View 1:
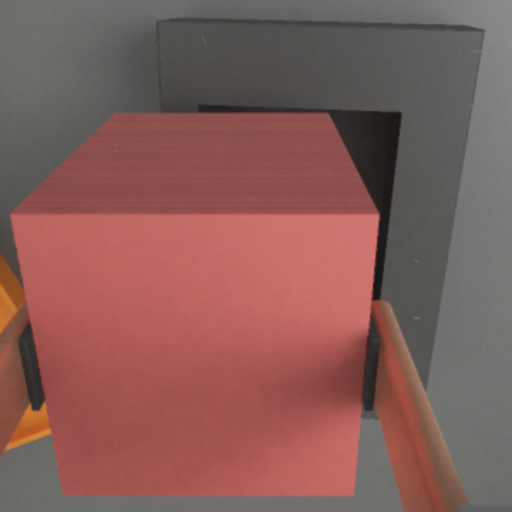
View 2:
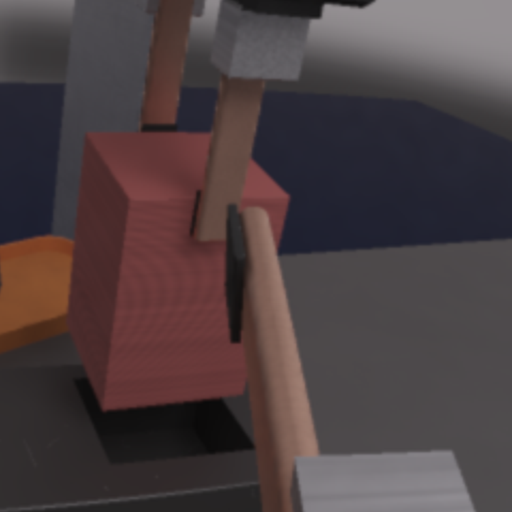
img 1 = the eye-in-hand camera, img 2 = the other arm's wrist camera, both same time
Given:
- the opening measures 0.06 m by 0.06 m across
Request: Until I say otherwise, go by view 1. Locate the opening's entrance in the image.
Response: (294, 208)
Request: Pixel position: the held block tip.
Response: (224, 216)
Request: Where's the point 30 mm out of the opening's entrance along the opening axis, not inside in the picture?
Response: (288, 238)
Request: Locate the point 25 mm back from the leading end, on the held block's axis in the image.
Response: (220, 246)
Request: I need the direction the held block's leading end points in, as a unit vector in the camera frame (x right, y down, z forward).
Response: [0.00, -0.49, 0.87]
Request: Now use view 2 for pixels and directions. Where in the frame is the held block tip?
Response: (151, 358)
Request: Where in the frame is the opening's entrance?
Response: (161, 413)
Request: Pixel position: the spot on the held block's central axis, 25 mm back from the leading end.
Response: (159, 308)
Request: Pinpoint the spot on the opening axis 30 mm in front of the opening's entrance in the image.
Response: (170, 349)
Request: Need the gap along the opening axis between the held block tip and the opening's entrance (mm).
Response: 14.0
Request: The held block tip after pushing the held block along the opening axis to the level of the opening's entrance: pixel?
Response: (147, 386)
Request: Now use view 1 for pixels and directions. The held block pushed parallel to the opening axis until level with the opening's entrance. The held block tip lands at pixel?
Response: (230, 203)
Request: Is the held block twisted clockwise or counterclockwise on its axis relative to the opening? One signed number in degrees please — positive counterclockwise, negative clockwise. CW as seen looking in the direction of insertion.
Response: 1
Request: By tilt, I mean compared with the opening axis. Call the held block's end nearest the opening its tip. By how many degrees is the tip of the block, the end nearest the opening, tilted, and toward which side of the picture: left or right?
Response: 6° to the left
